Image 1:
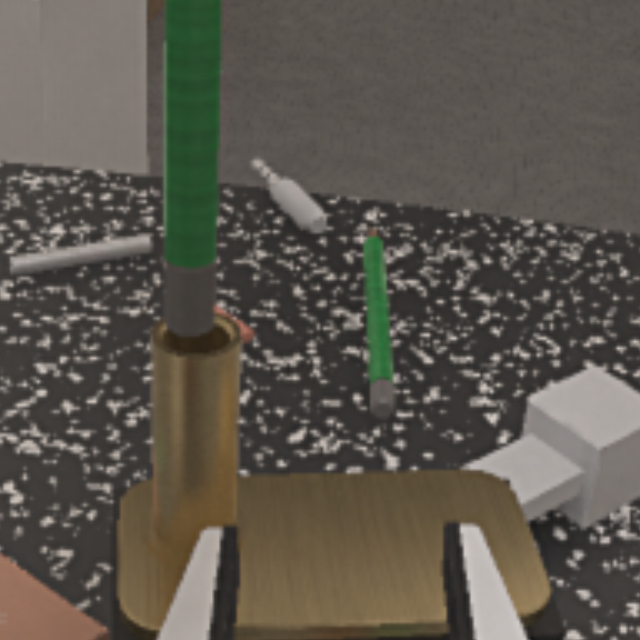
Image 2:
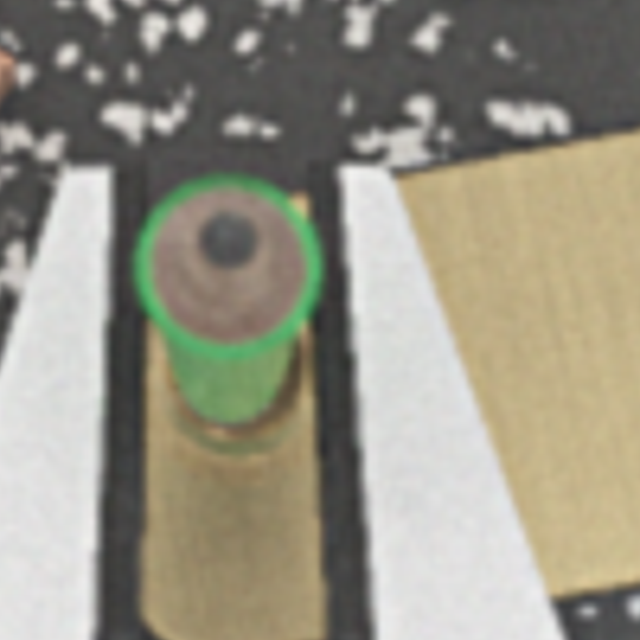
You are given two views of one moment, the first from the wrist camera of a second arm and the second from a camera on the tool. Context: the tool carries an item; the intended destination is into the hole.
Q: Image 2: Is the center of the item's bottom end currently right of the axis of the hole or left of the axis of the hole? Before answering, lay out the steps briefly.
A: Bottom at x=227, y=375, hole at x=238, y=364
Gap along the axis ≈ 1.6 mm
Pushed straight in, it lands at x=227, y=375
Its miss has a component of 11.6 px left
Scale that way ≈ 12.14 px/mm
Offset = 11.6 / 12.14 = 1.0 mm
Answer: Left
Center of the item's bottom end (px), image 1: x=189, y=327
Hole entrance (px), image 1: x=196, y=333
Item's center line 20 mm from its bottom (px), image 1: x=190, y=216
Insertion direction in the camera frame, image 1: [-0.02, 0.83, 0.56]
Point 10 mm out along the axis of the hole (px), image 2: x=239, y=358
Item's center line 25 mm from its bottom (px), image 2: x=227, y=360
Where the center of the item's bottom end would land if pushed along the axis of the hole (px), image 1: x=189, y=335
